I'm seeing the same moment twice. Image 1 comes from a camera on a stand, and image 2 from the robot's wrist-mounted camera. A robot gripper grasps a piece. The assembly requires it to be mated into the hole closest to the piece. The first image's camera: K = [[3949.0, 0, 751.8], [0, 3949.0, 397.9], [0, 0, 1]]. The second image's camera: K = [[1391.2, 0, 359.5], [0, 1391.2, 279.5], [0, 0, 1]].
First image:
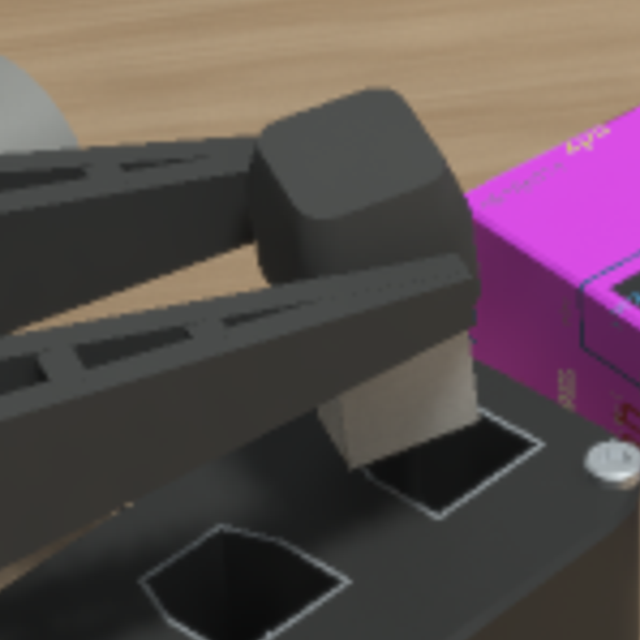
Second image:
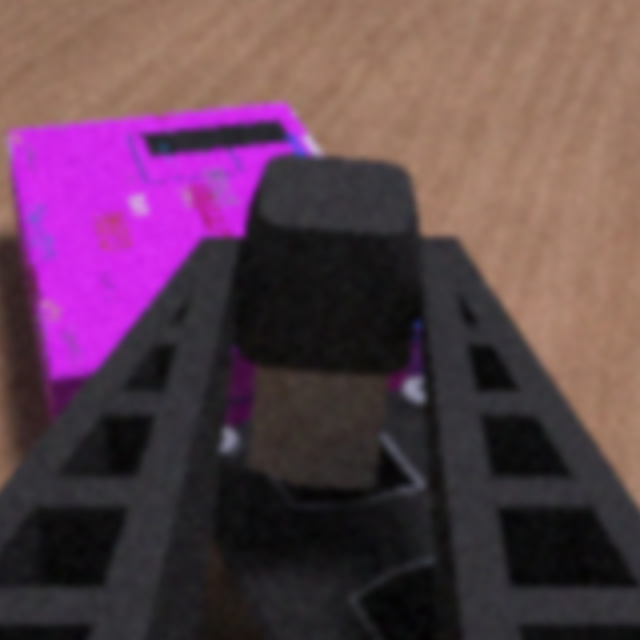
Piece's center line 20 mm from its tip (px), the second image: (326, 307)
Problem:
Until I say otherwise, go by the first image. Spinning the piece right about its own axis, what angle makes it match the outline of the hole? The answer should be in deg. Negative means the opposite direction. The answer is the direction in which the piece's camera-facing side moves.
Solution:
+23
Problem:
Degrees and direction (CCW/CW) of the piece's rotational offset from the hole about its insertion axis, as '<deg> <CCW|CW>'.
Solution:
23 CW
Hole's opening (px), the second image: (336, 466)
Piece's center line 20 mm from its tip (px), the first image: (367, 262)
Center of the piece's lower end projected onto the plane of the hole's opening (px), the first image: (390, 444)
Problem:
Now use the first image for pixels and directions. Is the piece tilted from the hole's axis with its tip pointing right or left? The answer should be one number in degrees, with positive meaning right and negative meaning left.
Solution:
+4
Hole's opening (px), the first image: (435, 449)
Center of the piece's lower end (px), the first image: (387, 402)
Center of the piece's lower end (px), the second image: (312, 445)
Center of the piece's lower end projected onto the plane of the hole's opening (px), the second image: (313, 485)
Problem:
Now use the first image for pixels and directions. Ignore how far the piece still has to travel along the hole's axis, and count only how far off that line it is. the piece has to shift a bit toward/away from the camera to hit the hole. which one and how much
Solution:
toward, 1.1 mm
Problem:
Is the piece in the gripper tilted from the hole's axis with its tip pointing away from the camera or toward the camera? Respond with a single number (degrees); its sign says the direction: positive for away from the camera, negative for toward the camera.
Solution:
+7
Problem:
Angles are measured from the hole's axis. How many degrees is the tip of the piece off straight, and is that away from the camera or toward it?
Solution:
7°, away from the camera
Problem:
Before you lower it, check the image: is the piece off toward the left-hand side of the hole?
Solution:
Yes
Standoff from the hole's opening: 5.7 mm
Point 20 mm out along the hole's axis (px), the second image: (335, 324)
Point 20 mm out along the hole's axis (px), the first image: (428, 295)
